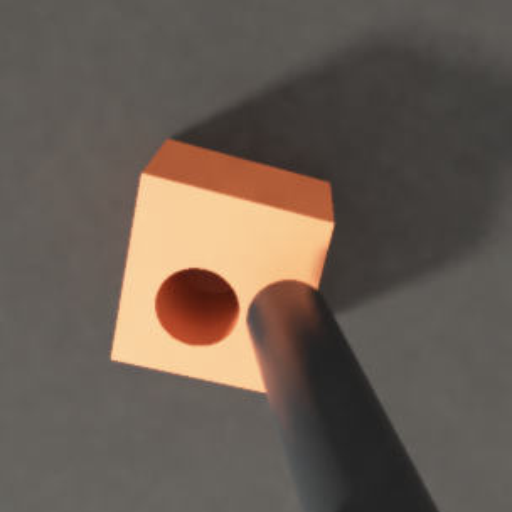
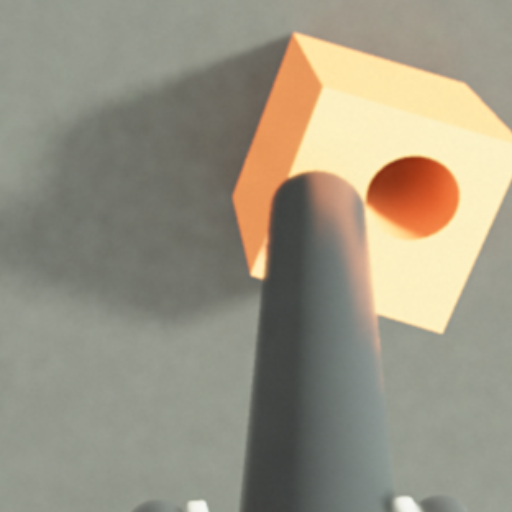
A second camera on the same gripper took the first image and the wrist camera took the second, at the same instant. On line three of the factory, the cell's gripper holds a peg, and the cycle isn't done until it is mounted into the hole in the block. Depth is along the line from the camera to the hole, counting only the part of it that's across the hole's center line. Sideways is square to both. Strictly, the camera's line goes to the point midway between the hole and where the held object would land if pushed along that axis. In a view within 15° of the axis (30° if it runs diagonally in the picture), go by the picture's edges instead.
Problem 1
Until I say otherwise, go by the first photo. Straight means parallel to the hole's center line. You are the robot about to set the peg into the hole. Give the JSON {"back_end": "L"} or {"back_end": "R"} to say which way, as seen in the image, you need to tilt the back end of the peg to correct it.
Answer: {"back_end": "L"}
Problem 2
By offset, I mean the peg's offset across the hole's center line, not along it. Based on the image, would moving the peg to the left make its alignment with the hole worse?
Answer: No
